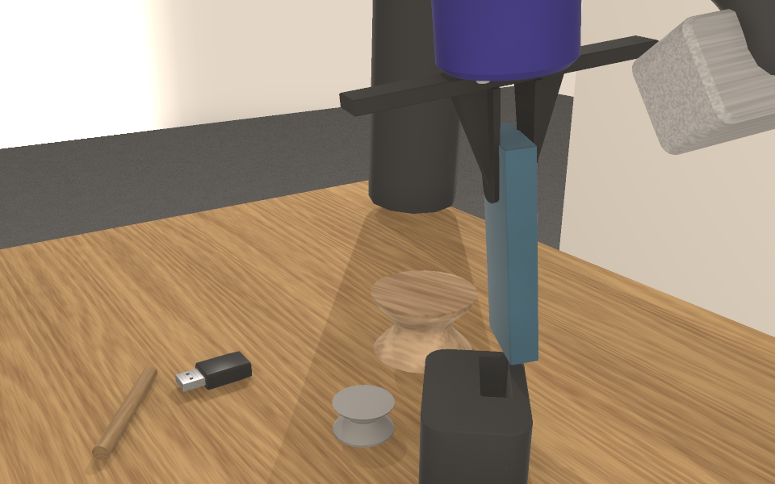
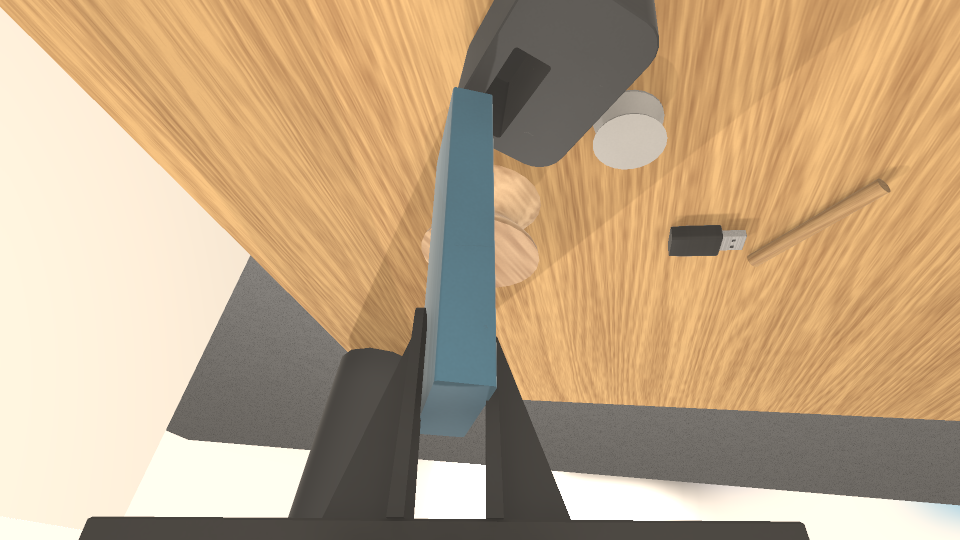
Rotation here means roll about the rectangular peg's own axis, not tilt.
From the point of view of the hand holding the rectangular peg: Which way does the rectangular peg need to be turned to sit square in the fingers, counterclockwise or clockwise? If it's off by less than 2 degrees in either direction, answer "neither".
Counterclockwise
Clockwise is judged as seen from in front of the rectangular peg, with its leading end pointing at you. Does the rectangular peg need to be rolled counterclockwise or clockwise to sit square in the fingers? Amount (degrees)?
Clockwise, 13 degrees
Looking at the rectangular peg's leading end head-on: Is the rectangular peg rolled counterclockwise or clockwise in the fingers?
Counterclockwise
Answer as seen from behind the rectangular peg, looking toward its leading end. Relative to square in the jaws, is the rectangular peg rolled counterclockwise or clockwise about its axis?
Clockwise
